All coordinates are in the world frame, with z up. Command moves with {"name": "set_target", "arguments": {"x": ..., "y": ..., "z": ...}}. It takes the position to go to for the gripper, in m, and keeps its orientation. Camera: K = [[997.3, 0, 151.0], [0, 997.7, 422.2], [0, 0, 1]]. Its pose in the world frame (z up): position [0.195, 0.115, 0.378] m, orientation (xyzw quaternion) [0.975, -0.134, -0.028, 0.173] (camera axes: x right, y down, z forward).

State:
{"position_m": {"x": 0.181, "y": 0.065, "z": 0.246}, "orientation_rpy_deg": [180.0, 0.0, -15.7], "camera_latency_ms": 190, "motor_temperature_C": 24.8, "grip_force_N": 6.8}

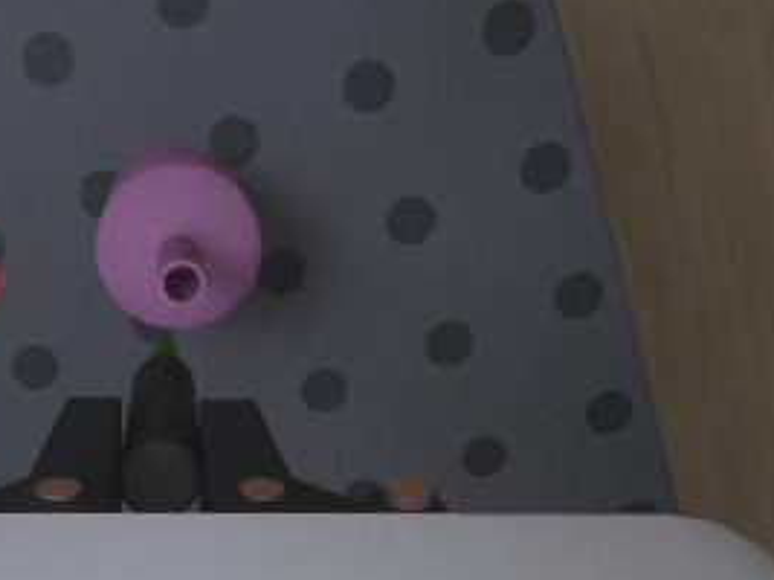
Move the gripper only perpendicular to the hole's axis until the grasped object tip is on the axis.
{"name": "set_target", "arguments": {"x": 0.185, "y": 0.063, "z": 0.246}}
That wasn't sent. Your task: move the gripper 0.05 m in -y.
{"name": "set_target", "arguments": {"x": 0.181, "y": 0.015, "z": 0.246}}
